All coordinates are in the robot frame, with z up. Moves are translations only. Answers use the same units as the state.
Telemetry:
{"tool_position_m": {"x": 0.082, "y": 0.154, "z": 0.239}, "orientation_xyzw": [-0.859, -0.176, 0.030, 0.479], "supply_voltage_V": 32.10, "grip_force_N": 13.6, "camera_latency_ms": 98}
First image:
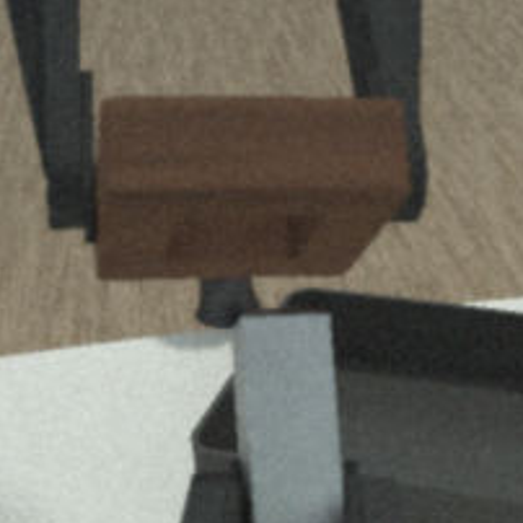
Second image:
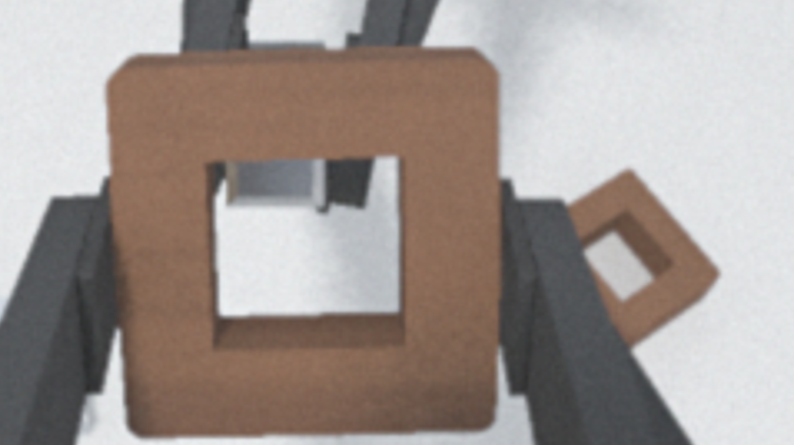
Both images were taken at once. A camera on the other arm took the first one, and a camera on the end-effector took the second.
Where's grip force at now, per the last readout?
13.6 N
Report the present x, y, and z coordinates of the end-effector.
{"x": 0.082, "y": 0.154, "z": 0.239}
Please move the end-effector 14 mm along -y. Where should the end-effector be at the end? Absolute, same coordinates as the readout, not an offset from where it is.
{"x": 0.082, "y": 0.140, "z": 0.239}
